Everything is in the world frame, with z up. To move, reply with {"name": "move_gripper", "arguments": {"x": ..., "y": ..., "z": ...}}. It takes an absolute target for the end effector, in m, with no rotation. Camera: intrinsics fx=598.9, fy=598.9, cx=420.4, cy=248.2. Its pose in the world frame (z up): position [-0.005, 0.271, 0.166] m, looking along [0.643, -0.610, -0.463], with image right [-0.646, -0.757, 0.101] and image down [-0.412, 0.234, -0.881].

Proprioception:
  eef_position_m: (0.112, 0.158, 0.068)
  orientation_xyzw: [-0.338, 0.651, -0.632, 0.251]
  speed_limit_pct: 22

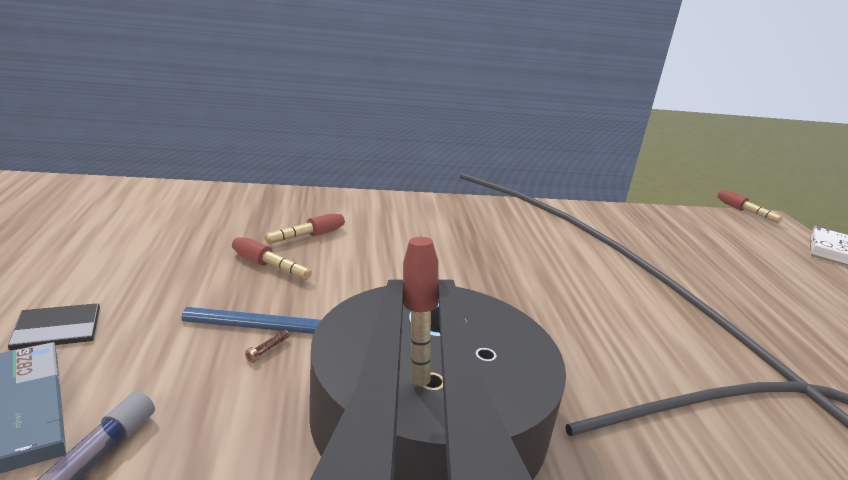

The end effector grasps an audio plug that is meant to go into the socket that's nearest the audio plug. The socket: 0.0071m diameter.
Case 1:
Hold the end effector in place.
{"name": "move_gripper", "arguments": {"x": 0.112, "y": 0.158, "z": 0.068}}

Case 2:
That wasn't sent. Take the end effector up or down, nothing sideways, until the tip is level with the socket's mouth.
{"name": "move_gripper", "arguments": {"x": 0.112, "y": 0.158, "z": 0.066}}
